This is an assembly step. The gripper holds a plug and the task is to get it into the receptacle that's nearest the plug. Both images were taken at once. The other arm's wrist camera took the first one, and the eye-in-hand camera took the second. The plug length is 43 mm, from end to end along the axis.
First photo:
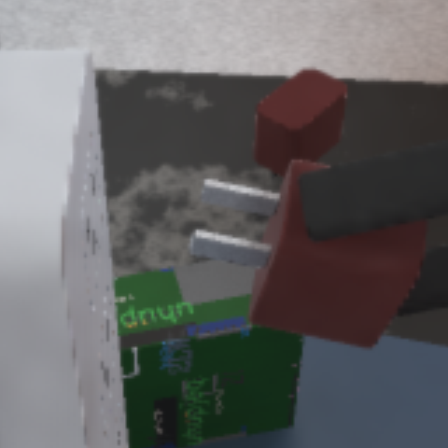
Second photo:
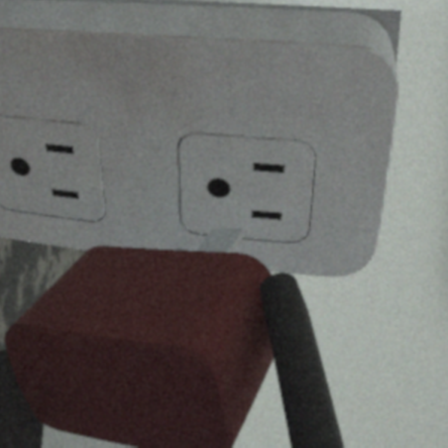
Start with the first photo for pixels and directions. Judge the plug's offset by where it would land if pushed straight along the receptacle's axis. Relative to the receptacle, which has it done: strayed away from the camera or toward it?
away
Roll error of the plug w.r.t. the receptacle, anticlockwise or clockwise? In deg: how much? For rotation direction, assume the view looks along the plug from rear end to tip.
Anticlockwise, 11°
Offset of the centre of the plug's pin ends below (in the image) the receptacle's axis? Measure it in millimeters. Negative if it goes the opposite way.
1
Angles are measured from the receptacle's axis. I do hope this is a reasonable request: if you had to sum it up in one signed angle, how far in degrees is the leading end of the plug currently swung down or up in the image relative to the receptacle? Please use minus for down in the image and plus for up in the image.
+11°
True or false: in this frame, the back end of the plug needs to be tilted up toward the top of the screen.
True
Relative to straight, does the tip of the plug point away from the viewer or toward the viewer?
toward
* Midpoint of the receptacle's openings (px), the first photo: (92,223)
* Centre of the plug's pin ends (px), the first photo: (194,228)
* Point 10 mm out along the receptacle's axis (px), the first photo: (140,223)
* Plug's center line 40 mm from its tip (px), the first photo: (383,268)
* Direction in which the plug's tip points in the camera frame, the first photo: [-0.97, -0.21, 0.07]
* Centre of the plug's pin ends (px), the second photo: (209,257)
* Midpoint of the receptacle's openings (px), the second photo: (244,190)
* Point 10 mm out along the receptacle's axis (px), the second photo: (238,216)
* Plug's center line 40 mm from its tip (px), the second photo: (120,384)
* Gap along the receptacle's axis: 21 mm
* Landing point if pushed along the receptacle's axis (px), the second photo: (225,199)
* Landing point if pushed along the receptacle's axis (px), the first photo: (95,227)
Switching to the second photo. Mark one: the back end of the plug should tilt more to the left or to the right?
right
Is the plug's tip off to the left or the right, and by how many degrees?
The right, 11°
